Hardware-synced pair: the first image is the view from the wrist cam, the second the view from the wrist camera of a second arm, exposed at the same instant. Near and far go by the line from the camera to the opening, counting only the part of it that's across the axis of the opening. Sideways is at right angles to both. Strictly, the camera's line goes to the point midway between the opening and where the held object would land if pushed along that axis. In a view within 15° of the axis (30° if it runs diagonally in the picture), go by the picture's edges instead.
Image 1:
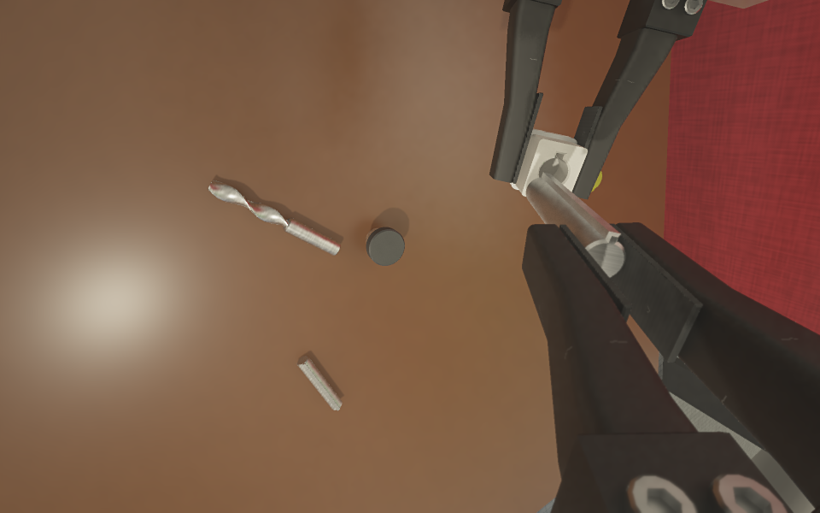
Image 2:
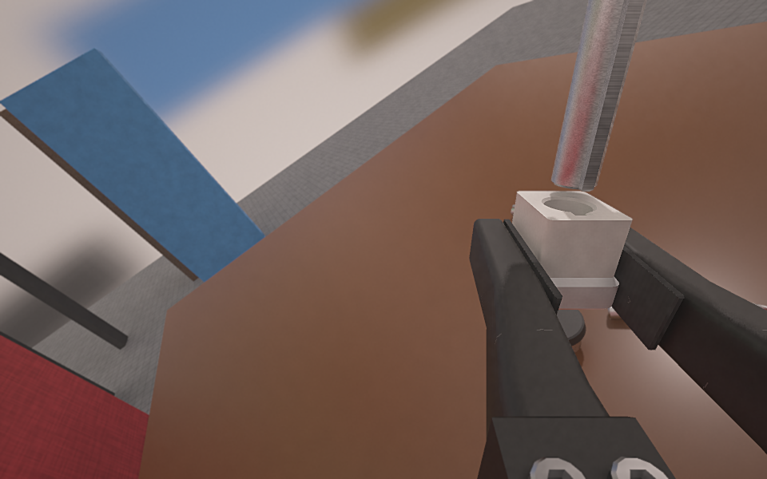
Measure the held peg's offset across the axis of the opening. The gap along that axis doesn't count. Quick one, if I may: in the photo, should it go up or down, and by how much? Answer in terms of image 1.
Up, 6.3 mm
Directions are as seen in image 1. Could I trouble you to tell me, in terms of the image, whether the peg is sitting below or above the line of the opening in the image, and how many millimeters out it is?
Below, 6.3 mm
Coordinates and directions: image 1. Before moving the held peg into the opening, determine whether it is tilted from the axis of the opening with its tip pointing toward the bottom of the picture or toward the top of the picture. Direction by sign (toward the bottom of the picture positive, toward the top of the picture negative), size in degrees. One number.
0
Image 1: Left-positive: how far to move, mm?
-5.2 mm
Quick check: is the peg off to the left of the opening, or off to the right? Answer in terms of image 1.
It's off to the left.
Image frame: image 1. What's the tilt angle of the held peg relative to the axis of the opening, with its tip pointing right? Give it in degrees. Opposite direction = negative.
0
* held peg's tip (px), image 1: (539, 190)
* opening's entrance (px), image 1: (553, 173)
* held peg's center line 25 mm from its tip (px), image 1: (557, 211)
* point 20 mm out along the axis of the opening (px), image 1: (570, 185)
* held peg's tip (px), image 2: (572, 184)
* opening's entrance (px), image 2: (568, 204)
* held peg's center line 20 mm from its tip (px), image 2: (592, 102)
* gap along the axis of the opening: 0.0030 m
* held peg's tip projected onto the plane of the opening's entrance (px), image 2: (570, 195)
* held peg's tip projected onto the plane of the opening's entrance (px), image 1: (537, 188)
